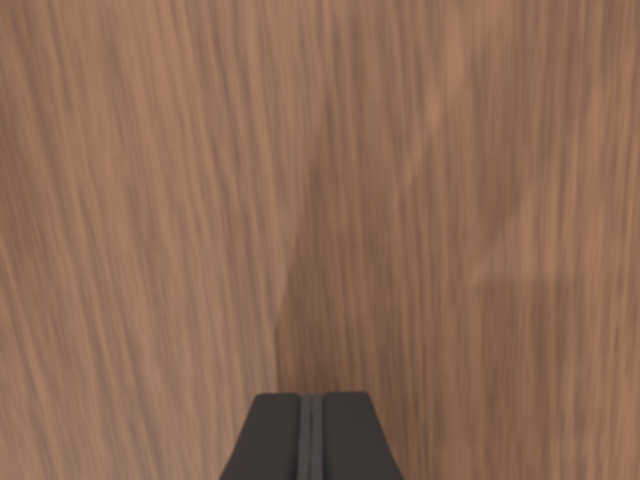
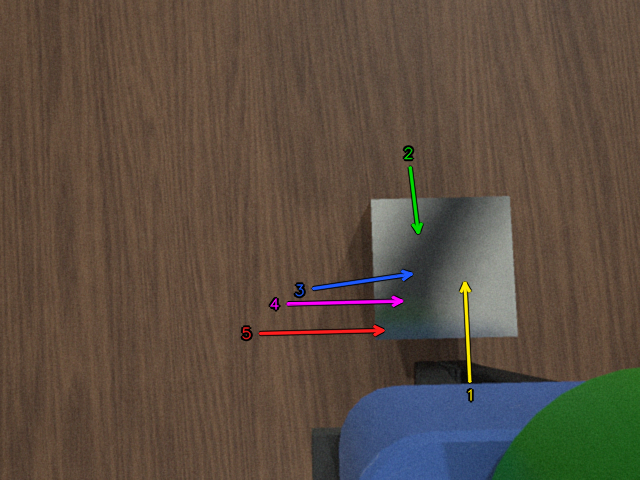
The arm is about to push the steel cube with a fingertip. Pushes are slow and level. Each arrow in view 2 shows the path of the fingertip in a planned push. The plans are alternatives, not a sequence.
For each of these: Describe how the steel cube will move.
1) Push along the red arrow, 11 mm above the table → It slides, and turns counterclockwise by about 25° (seen from above).
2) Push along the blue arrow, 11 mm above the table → It slides along with almost no turn.
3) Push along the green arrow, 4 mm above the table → It slides along with almost no turn.
